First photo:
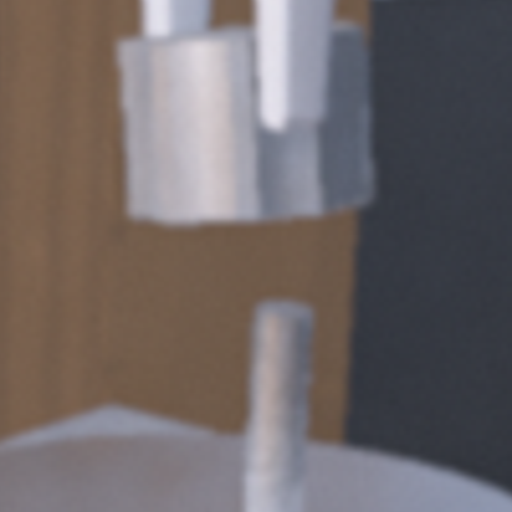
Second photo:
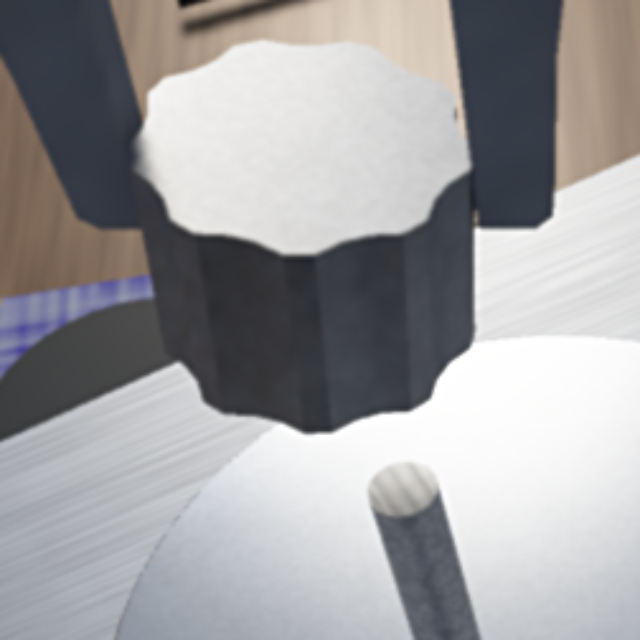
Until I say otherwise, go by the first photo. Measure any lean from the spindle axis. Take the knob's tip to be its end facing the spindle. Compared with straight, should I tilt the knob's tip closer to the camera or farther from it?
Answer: Farther from the camera.
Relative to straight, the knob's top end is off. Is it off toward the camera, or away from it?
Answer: away
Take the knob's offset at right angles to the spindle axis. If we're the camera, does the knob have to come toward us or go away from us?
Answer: away from us
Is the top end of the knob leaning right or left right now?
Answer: Left
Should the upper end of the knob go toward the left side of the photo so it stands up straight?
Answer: No
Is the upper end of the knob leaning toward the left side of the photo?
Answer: Yes
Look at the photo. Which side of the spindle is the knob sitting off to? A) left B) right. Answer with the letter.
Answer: A
